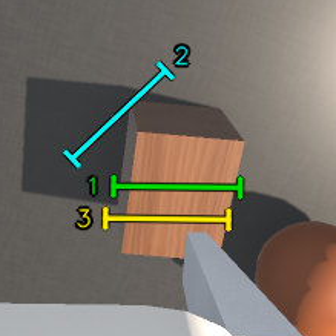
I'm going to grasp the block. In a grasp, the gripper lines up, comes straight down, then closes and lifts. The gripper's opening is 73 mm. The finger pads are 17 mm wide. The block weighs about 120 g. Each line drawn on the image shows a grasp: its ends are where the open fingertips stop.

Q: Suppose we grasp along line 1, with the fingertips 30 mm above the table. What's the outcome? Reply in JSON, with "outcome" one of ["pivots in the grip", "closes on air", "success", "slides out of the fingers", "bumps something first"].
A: {"outcome": "success"}
